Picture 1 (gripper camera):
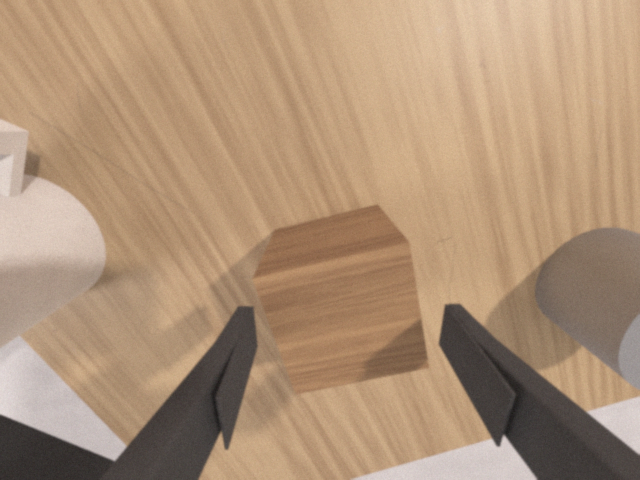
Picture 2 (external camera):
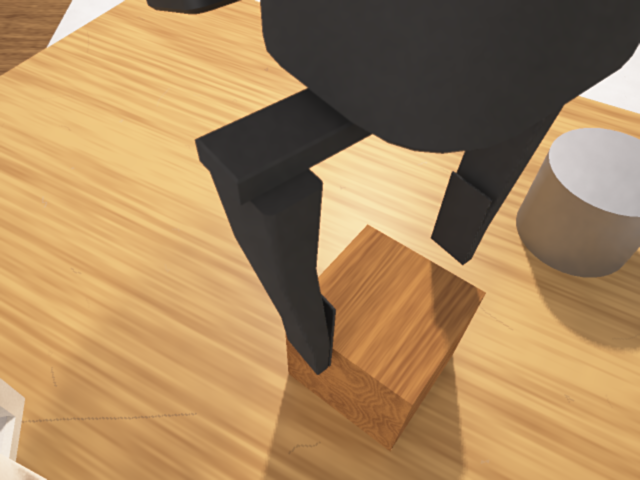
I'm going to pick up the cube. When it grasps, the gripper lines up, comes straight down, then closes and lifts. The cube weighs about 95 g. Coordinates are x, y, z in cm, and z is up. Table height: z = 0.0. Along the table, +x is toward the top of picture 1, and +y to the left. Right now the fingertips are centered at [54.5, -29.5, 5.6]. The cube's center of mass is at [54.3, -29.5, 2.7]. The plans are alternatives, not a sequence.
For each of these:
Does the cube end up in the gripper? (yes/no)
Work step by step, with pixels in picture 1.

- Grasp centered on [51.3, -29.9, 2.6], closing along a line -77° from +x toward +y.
Open fingertips: [283, 355] and [414, 329]
Their height above the table: 2.6 cm
Way in: clear.
The fingers overlap it by 2.8 cm from their tips.
Width at the pads: 5.3 cm
Once gripped, the pads press on it head-on.
Weight: about 95 g
Center of mass: [341, 289], 2.6 cm horizontally from the middle of where it's gripped
The pads can hold that.
Answer: yes

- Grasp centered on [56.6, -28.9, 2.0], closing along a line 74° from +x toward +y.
Open fingertips: [255, 217] and [397, 256]
Their height above the table: 2.0 cm
Way in: a finger hits the cube at [418, 303].
Answer: no

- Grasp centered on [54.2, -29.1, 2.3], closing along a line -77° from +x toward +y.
Open fingertips: [265, 301] and [403, 272]
Their height above the table: 2.3 cm
Way in: clear.
The fingers overlap it by 3.1 cm from their tips.
Width at the pads: 5.4 cm
Once gripped, the pads press on it head-on.
Weight: about 95 g
Center of mass: [341, 289], 0.1 cm horizontally from the middle of where it's gripped
The pads can hold that.
Answer: yes
